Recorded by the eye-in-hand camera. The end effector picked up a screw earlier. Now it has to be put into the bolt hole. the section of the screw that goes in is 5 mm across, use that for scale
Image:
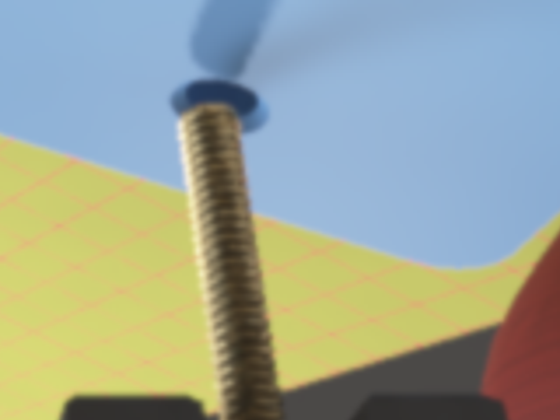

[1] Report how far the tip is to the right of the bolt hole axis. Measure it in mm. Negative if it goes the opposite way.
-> -0.8

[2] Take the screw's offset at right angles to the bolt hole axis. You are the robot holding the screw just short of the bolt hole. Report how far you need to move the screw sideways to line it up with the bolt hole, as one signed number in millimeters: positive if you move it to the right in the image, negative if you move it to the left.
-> +0.8 mm

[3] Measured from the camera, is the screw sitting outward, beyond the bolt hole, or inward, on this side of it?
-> Inward

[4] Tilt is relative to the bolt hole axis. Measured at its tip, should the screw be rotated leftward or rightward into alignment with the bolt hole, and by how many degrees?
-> Rightward, 17°

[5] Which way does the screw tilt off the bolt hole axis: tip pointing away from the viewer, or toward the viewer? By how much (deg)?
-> 0°
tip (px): [208, 117]
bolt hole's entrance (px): [219, 107]
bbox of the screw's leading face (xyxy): [179, 101, 237, 132]
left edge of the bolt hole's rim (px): [182, 100]
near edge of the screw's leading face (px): [211, 101]
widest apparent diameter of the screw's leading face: 58 px
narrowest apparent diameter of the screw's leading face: 30 px
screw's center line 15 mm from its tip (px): [231, 274]
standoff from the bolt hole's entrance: 2.8 mm
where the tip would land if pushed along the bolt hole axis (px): [214, 90]
